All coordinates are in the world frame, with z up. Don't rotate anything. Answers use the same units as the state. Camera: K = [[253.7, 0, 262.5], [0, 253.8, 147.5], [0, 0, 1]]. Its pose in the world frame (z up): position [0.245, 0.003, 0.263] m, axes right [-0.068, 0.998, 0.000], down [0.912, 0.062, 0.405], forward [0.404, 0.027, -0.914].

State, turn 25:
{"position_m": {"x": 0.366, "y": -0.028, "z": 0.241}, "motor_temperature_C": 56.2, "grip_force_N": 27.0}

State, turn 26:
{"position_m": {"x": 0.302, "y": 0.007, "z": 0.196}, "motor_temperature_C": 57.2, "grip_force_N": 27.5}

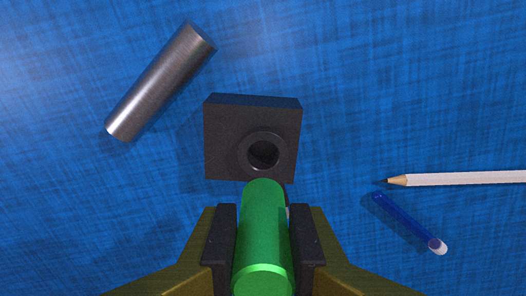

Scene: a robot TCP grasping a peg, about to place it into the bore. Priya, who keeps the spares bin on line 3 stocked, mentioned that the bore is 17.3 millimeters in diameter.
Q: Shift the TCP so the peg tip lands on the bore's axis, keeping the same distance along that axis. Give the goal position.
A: {"x": 0.302, "y": 0.007, "z": 0.196}

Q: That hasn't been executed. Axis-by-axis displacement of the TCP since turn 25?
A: {"x": -0.064, "y": 0.035, "z": -0.045}
